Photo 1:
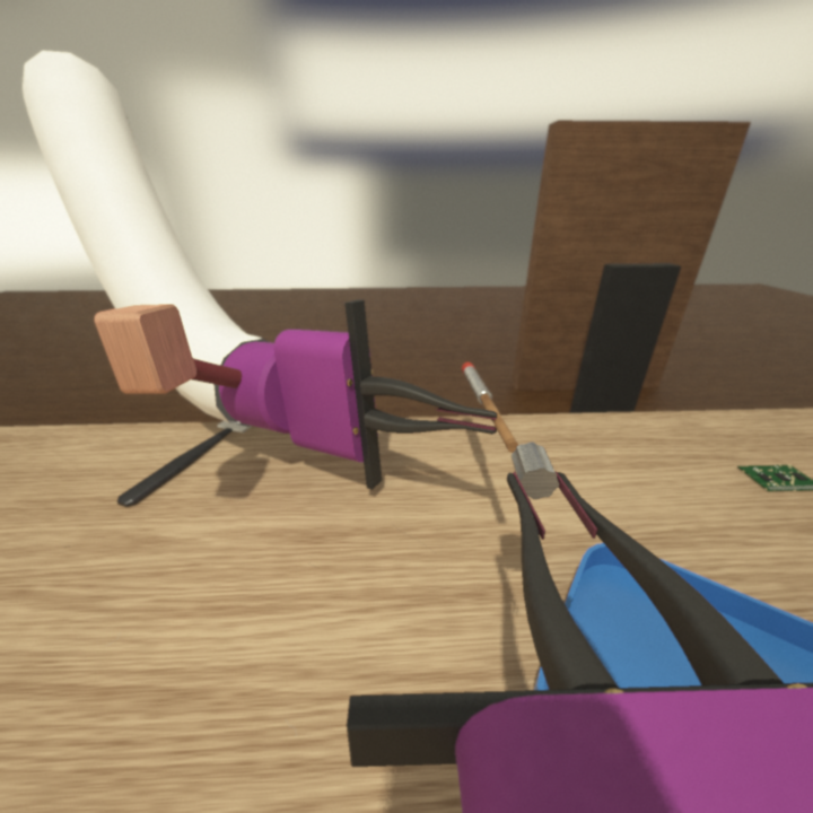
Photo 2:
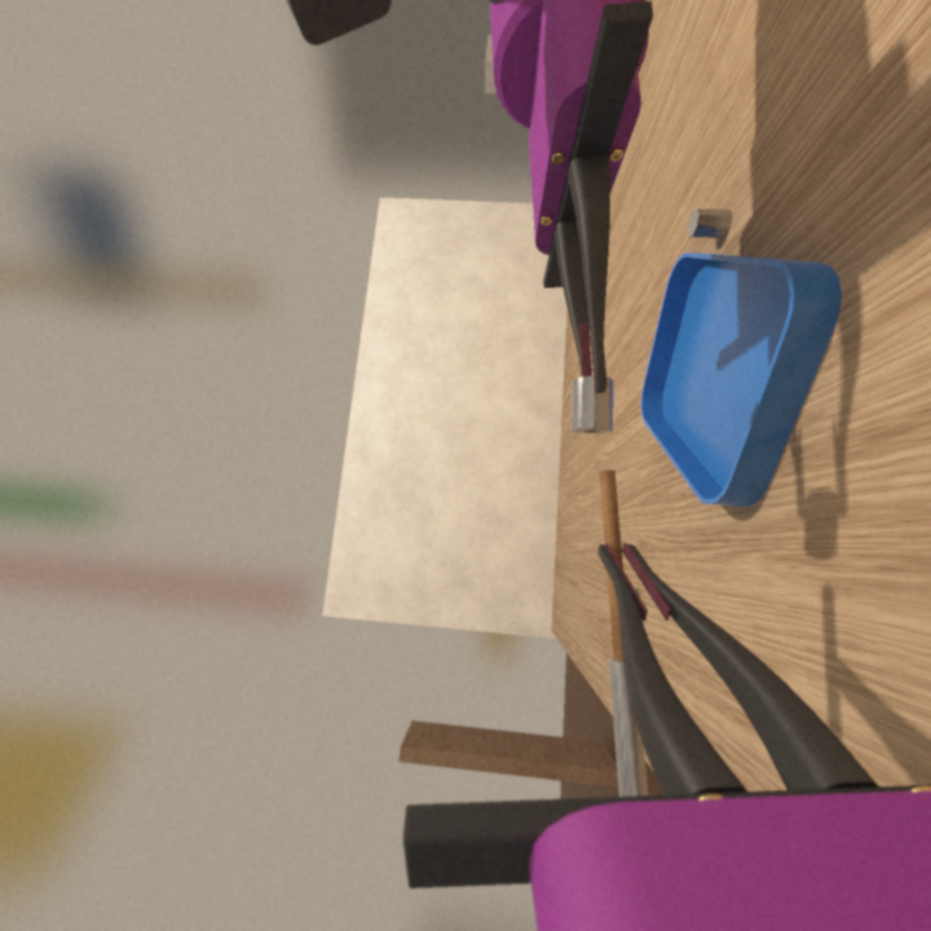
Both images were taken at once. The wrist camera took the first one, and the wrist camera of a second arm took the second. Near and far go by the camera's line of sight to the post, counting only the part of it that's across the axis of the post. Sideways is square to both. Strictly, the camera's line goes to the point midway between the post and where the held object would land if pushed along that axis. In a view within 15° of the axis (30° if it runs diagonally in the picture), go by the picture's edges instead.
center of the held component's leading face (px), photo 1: [528, 456]
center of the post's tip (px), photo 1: [513, 447]
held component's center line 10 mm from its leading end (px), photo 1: [533, 469]
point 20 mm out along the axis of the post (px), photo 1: [525, 468]
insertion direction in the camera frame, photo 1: [-0.02, -0.38, 0.93]
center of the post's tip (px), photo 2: [607, 471]
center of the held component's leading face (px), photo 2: [591, 431]
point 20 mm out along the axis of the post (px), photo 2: [602, 420]
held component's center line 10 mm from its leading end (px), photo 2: [592, 406]
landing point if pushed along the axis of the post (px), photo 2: [594, 472]
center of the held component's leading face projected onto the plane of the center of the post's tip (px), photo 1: [518, 440]
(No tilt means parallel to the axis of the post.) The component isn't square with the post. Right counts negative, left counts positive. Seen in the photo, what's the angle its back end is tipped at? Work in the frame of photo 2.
-5°
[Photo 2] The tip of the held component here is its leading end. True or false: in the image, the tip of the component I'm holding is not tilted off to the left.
False
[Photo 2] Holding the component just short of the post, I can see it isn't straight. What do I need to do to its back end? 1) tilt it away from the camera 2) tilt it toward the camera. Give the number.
1
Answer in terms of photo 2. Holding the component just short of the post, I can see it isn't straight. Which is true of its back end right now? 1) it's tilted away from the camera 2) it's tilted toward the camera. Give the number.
2
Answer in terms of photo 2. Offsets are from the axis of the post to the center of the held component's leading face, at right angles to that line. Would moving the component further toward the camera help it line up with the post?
Yes
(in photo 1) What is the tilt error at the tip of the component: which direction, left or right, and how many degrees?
Right, 7°
